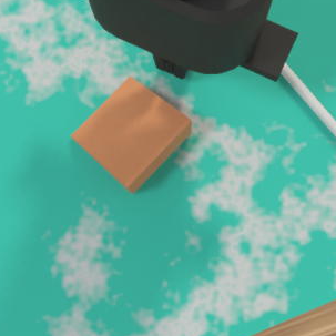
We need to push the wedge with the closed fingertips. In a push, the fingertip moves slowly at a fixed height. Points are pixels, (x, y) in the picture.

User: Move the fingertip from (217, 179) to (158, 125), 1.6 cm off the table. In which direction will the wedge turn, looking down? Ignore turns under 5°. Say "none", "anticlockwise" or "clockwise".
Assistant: anticlockwise
